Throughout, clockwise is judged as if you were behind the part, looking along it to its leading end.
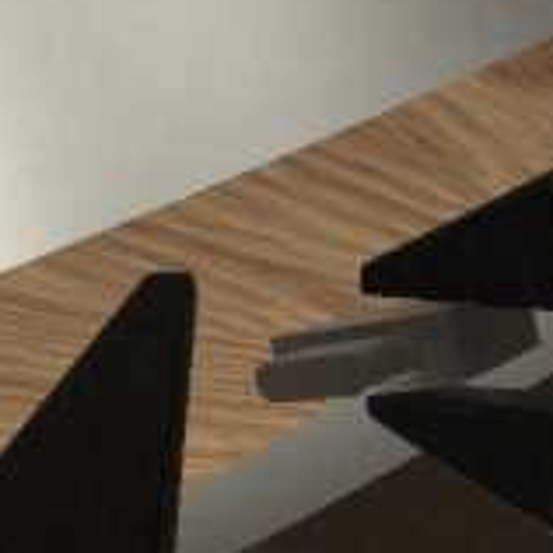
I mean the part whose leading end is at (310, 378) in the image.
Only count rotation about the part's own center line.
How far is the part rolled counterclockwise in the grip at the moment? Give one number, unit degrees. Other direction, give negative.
-16
